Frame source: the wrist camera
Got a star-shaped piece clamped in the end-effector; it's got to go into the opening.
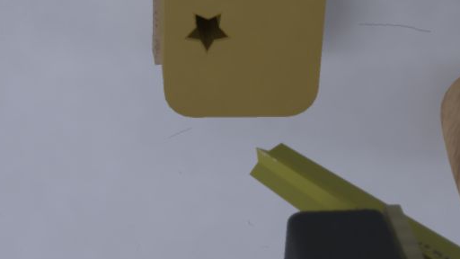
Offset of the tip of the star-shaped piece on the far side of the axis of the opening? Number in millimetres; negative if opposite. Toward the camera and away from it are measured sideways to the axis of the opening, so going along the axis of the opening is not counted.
6.7
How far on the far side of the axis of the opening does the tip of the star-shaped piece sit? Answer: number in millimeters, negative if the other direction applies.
6.7
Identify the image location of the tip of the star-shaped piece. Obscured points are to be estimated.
(268, 162)
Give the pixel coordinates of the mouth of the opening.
(207, 31)
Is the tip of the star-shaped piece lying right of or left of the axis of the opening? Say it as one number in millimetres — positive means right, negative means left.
4.8
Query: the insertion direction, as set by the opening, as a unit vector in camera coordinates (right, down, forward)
[0.00, -0.36, 0.93]
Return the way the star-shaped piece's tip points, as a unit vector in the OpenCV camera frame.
[-0.31, -0.15, 0.94]
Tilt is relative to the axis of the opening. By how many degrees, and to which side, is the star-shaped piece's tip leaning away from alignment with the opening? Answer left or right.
21 degrees, left
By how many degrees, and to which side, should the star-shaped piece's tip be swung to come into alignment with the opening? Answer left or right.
21 degrees, right
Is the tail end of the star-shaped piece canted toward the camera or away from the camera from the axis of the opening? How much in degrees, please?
toward, 6 degrees
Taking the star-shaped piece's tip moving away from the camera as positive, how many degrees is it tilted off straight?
6°
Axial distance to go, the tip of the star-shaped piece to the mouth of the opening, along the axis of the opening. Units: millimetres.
60.1 mm
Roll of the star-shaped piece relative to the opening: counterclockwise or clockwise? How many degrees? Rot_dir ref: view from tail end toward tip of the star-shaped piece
counterclockwise, 2 degrees
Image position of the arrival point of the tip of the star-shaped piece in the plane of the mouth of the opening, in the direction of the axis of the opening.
(231, 48)
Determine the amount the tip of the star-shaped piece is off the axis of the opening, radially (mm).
8.2 mm
